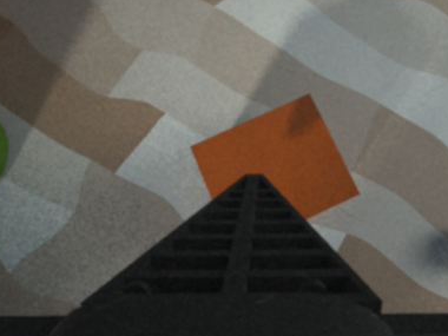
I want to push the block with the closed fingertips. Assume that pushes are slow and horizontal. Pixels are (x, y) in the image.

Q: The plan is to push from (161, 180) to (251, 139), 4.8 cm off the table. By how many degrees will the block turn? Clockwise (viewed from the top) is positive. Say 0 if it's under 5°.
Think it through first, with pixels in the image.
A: In the image, it goes mostly right.
The center of mass is at (273, 174).
The push's line passes above the center of mass.
Pushing right, above the center of mass, turns it clockwise.
Answer: 23
